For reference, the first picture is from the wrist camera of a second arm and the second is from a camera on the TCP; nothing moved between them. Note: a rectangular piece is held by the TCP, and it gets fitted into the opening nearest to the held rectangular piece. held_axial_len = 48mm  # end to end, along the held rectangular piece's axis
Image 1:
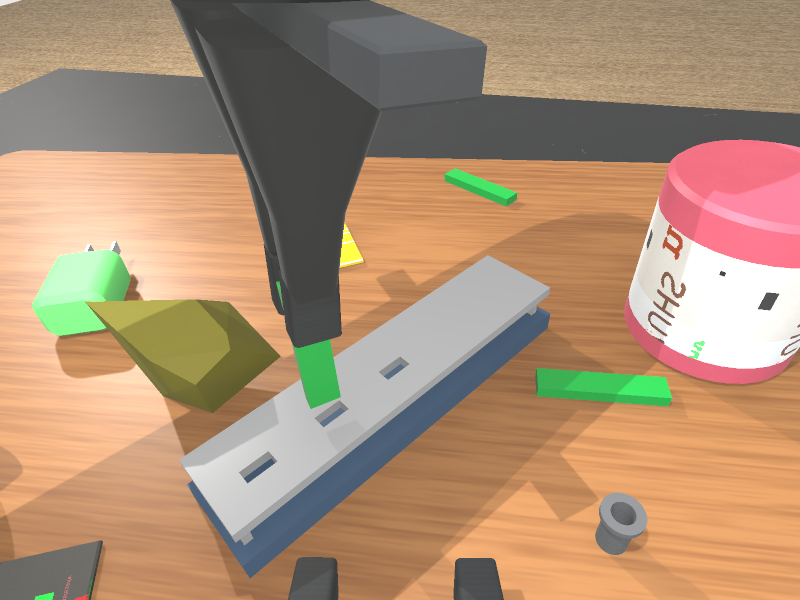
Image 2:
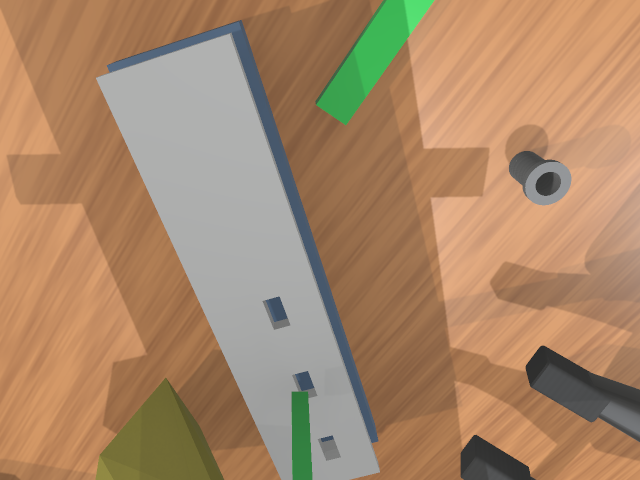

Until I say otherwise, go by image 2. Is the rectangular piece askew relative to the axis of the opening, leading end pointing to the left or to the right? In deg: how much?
0°
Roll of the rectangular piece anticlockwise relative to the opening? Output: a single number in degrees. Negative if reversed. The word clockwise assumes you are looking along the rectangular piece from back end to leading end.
-17
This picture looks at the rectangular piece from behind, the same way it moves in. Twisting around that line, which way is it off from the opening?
Clockwise.
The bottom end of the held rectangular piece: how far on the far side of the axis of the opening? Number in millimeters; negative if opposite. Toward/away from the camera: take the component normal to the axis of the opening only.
1.2
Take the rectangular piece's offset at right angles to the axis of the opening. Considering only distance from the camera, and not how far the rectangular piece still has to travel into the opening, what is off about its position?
It is too far from the camera
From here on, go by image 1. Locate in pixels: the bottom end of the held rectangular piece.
(323, 397)
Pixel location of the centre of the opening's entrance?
(331, 413)
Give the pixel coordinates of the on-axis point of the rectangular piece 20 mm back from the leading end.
(313, 355)
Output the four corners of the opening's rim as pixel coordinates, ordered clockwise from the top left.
(314, 418), (339, 400), (348, 408), (323, 427)
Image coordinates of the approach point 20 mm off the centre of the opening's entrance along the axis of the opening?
(323, 373)
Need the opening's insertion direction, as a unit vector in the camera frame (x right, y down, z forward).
[0.05, 0.76, 0.65]
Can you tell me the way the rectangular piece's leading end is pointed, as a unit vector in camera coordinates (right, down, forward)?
[0.05, 0.76, 0.65]
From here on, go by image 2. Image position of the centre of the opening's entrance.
(304, 385)
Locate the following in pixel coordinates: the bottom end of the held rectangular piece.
(299, 404)
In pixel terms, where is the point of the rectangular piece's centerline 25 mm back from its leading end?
(301, 474)
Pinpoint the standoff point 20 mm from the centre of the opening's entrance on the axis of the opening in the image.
(307, 435)
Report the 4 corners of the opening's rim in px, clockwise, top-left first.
(292, 375), (307, 370), (317, 395), (302, 399)
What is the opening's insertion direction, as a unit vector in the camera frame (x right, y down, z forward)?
[-0.03, -0.42, 0.91]
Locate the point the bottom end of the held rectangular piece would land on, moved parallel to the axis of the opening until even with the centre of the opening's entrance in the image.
(299, 388)
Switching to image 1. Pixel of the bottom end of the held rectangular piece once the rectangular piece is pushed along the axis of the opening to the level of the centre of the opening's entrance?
(326, 411)
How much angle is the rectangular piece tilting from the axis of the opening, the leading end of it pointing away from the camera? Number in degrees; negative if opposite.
0
